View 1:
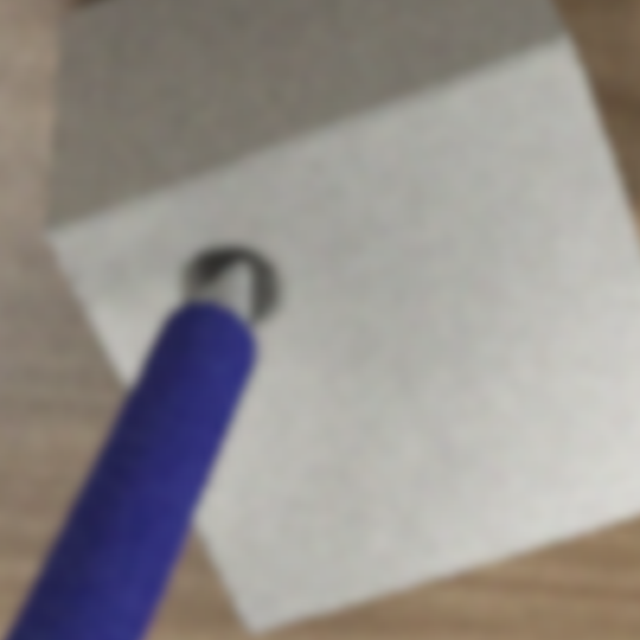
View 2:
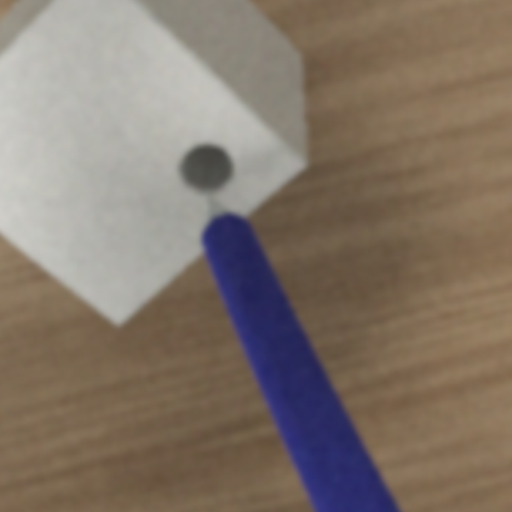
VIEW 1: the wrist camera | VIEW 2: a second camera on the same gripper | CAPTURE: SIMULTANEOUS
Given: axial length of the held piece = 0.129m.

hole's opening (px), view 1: (228, 292)
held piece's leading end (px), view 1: (242, 265)
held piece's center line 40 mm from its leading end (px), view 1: (108, 567)
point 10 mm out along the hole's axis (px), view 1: (232, 361)
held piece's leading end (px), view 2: (209, 198)
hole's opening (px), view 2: (207, 169)
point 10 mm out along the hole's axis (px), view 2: (204, 203)
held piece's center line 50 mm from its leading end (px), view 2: (298, 391)
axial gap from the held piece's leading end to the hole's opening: 2 mm
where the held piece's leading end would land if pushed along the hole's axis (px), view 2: (210, 191)
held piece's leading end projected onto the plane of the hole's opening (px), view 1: (241, 252)
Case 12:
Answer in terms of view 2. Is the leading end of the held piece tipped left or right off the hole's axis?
left
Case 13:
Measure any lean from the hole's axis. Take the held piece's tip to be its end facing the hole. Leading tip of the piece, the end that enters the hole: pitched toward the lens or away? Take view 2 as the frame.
Away
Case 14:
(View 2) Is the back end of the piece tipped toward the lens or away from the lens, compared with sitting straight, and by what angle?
Toward the lens, 5°
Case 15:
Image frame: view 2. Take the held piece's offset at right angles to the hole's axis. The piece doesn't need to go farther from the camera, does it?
No, it doesn't.
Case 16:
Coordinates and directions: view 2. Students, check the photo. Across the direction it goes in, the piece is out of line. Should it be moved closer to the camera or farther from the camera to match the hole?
Closer
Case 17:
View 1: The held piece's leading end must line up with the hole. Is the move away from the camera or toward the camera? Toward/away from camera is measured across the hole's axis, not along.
away
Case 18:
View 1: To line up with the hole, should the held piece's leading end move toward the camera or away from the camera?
away
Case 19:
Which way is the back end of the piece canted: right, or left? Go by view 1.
It's canted left.
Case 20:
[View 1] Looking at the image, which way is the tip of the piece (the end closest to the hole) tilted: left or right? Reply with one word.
right
